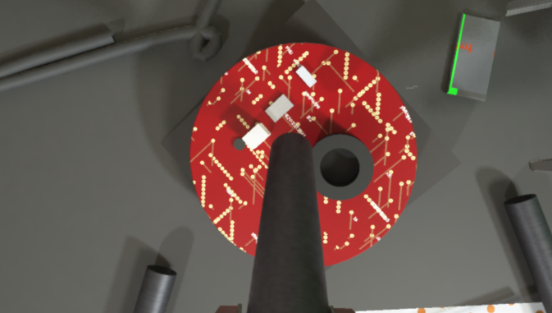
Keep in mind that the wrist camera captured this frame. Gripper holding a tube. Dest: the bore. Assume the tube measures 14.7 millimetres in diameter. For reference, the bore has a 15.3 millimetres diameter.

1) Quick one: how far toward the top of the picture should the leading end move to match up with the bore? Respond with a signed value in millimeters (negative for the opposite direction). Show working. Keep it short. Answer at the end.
Leading end at [291, 152], bore at [339, 167]
Gap along the axis ≈ 20.3 mm
Pushed straight in, it lands at [296, 146]
Its miss has a component of 20.0 px toward the top of the picture
Scale that way ≈ 2.54 px/mm
Offset = 20.0 / 2.54 = 7.9 mm
Answer: -7.9
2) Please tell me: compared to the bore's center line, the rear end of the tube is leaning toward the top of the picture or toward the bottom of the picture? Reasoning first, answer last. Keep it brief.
Leading end at [291, 152]
50 mm back along its center line: [289, 223]
If it were straight, that would be at [270, 174]
The difference has a component of 49.8 px toward the bottom of the picture
At about 4.04 px/mm, that's 49.8 / 4.04 = 12.3 mm
Its rear end leans asin(12.3 / 50) = 14° that way, so its leading end points toward the top of the picture
Answer: down
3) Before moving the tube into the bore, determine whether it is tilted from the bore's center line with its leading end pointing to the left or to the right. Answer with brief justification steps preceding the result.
Leading end at [291, 152]
50 mm back along its center line: [289, 223]
If it were straight, that would be at [270, 174]
The difference has a component of 19.0 px to the right
At about 4.09 px/mm, that's 19.0 / 4.09 = 4.6 mm
Its rear end leans asin(4.6 / 50) = 5° that way, so its leading end points to the left
Answer: left
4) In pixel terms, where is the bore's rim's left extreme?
[320, 167]
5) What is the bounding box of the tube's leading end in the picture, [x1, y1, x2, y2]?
[270, 132, 312, 171]
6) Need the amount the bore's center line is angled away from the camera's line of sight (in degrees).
8 degrees
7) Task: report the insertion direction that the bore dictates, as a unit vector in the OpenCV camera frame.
[0.17, -0.12, 0.98]
